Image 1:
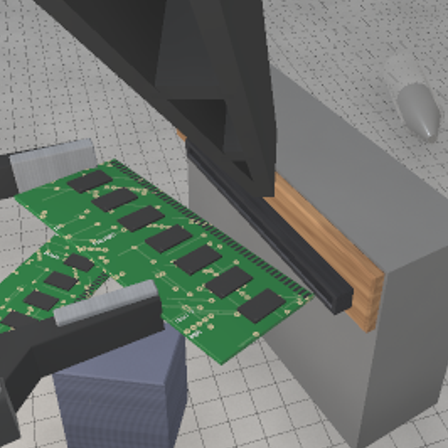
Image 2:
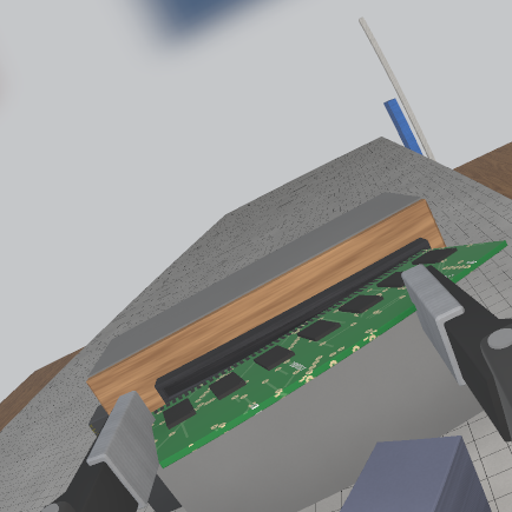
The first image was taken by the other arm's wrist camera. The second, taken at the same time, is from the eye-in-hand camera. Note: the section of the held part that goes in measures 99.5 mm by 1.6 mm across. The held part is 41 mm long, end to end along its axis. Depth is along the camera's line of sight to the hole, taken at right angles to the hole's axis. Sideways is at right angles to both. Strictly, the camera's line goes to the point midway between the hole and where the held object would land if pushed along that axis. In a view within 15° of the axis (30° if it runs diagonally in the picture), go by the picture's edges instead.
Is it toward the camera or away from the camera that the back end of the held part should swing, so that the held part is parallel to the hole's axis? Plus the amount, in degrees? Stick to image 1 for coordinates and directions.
away, 15 deg
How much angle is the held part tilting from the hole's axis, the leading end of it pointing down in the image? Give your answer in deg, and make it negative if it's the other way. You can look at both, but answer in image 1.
-7
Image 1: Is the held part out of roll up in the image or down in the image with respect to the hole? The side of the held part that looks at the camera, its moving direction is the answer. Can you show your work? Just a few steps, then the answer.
Across its leading end, its midline runs from (119,163) to (308,292)
Matched to the hole, that would run from (119,166) to (308,288)
So it's rolled about 2° down in the image
Final answer: down
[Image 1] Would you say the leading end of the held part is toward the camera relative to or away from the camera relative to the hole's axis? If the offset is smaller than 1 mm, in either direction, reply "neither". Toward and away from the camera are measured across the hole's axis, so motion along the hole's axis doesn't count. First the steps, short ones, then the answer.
Image 1: leading end at (205,222), hole at (250,216)
Image 2: leading end at (298,329), hole at (296,325)
Let g be the gap along the axis, d the offset away from image 1's camera, and s the offset downward in image 1
s ≈ -3.5 mm
In image 1 it looks 15.4 mm out along the axis: 0.91 g + 0.41 d = 15.4
In image 2 it looks 0.0 mm across the axis (right is positive): -0.69 d + 0.73 s = 0.0
Solving: g = 18.6 mm, d = -3.7 mm
Final answer: toward
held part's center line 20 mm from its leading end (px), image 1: (161,244)
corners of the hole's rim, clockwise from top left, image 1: (188,147), (330,296), (329,304), (189,154)
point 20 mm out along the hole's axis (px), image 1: (201,234)
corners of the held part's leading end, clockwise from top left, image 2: (157,408), (416,253), (418,257), (160,413)
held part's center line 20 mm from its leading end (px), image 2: (323,335)
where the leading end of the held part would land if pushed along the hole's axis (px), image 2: (290,312)
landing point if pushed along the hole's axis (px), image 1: (251,206)
